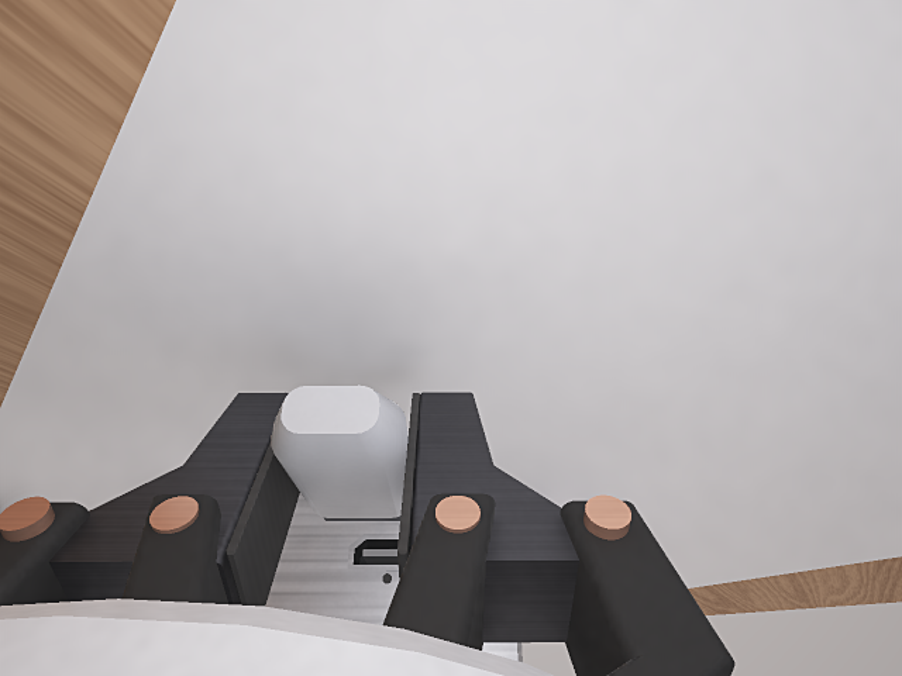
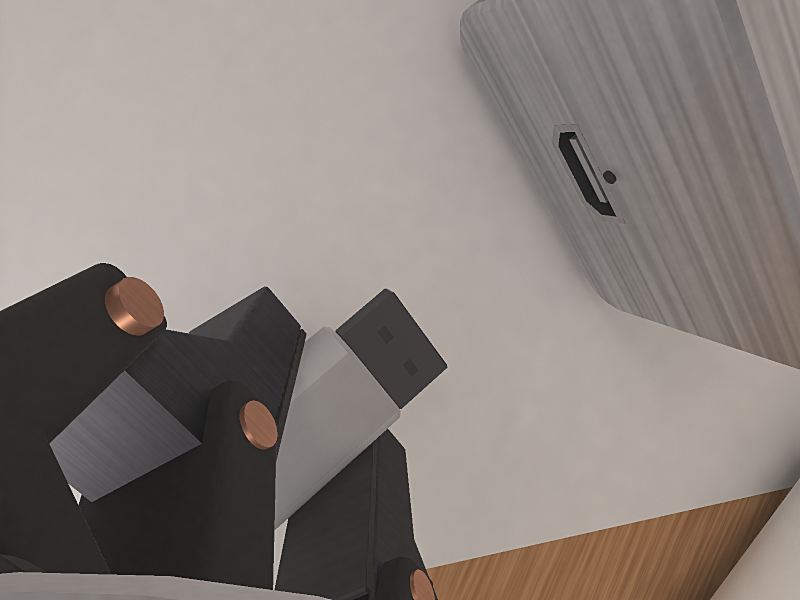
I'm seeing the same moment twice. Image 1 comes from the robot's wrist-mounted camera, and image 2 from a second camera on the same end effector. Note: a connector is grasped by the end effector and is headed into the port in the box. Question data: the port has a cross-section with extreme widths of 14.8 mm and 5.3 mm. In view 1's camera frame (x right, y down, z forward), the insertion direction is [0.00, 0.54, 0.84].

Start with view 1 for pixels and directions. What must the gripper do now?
It's lined up and straight, so guide it straight in.
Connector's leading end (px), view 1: (369, 507)
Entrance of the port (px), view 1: (388, 551)
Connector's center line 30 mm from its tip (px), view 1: (341, 435)
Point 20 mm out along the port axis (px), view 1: (379, 527)
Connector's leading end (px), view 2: (415, 325)
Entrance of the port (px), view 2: (584, 174)
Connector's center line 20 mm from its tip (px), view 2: (301, 425)
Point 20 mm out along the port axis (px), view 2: (485, 261)
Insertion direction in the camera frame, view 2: [0.75, -0.64, 0.17]
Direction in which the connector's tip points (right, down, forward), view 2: [0.75, -0.64, 0.17]
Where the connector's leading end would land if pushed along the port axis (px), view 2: (586, 175)
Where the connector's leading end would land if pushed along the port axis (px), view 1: (388, 553)
